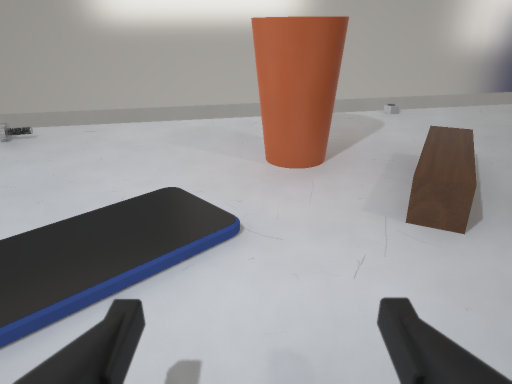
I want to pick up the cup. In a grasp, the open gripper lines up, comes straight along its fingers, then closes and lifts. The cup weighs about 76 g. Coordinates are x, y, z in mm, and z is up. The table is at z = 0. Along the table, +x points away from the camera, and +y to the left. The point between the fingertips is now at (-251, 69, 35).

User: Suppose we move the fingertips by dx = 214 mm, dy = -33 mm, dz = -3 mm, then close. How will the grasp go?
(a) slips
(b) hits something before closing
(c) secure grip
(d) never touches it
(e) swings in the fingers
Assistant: a
